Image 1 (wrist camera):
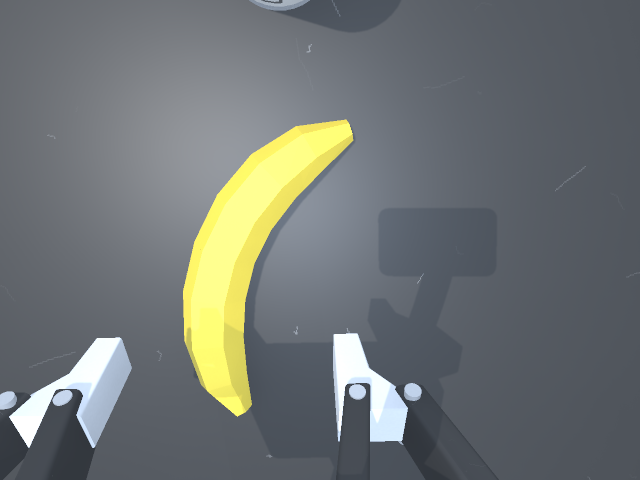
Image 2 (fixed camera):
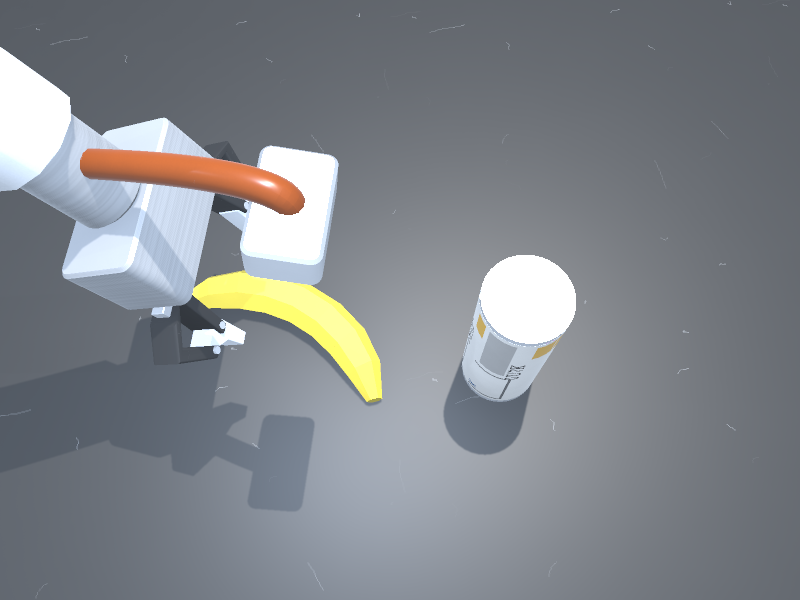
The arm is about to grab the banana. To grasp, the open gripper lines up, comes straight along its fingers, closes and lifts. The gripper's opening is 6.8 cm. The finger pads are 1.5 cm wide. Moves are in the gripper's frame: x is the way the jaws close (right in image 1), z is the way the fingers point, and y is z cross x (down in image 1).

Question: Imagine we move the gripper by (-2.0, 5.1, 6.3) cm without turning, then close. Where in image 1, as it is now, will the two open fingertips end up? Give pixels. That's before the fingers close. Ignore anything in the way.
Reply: (157, 332) and (287, 329)

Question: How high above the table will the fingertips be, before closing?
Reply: 1.1 cm

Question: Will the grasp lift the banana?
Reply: Yes.
